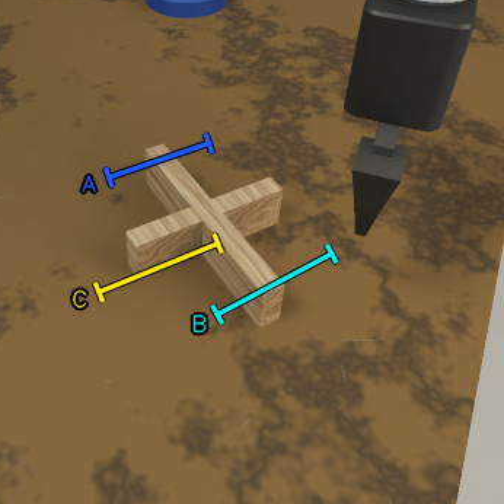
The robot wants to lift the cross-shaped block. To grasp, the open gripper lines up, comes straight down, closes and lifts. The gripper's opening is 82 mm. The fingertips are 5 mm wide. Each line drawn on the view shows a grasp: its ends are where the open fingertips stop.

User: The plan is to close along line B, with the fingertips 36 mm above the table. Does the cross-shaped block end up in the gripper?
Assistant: No
